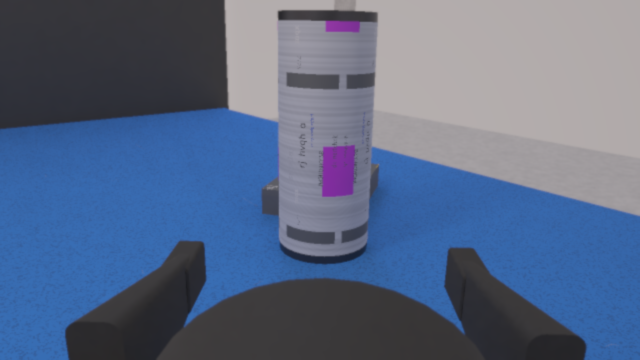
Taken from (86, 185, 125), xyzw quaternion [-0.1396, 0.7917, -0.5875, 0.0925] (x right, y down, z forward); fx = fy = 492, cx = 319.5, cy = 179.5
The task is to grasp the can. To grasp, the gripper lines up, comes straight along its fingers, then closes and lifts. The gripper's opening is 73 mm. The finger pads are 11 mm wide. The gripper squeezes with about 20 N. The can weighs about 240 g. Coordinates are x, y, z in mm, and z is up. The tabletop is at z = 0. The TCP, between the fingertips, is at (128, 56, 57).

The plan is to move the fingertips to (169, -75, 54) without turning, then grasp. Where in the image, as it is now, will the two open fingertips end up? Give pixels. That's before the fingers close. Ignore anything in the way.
(267, 157) and (395, 160)

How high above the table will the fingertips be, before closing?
54 mm

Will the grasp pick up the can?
Yes.

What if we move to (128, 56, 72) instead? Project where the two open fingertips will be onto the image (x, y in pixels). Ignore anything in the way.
(203, 213) and (450, 218)

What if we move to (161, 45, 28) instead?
(147, 304) and (348, 310)

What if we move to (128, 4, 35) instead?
(276, 256) and (453, 261)

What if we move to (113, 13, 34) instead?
(302, 274) and (491, 279)
